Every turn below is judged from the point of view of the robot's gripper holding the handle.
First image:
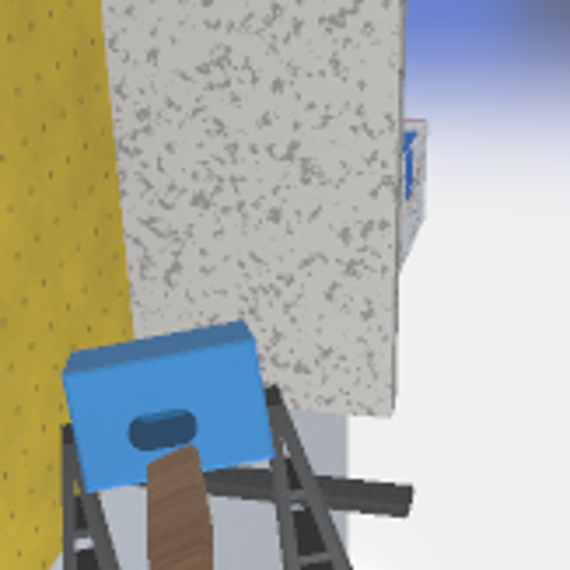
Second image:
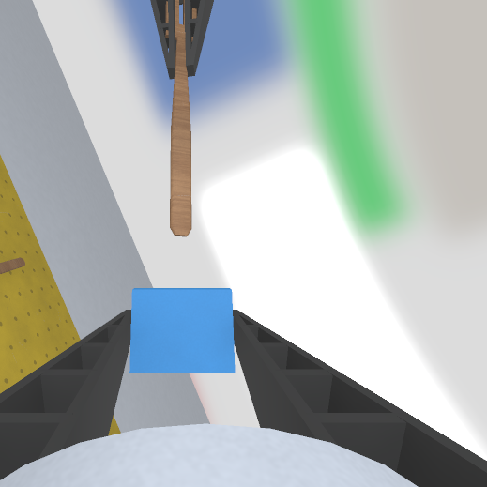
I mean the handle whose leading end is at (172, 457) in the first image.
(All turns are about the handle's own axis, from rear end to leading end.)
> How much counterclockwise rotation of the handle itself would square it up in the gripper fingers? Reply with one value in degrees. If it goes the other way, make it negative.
-24
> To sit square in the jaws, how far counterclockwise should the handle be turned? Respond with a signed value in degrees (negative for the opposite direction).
-24
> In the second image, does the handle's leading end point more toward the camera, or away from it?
Toward
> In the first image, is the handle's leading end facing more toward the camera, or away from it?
Away
